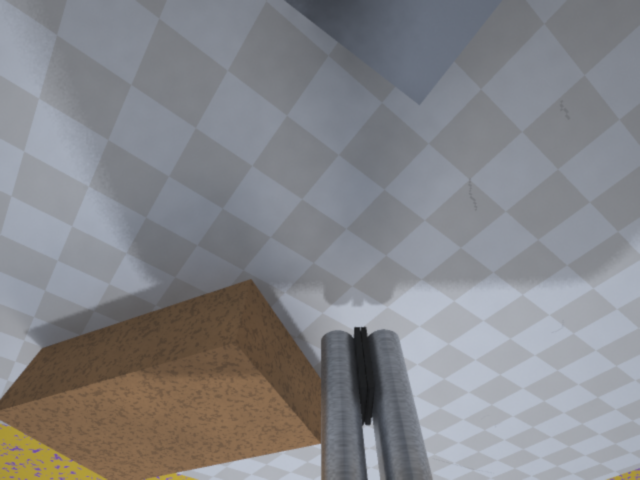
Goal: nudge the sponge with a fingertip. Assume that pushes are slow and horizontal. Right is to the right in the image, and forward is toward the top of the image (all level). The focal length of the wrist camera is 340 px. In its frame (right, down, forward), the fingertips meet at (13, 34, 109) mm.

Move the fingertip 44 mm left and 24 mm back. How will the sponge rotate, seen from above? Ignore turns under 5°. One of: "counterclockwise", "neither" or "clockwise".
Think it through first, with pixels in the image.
The push goes from (359, 345) to (233, 388).
In the image, it goes mostly left.
The center of mass is at (176, 394). Projected to the push's height, it's at (170, 407).
The push's line passes through the center of mass.
Pushing left, through the center of mass, slides it with almost no turn.
Answer: neither

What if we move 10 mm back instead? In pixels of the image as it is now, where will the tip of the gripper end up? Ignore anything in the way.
(357, 364)

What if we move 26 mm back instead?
(354, 392)
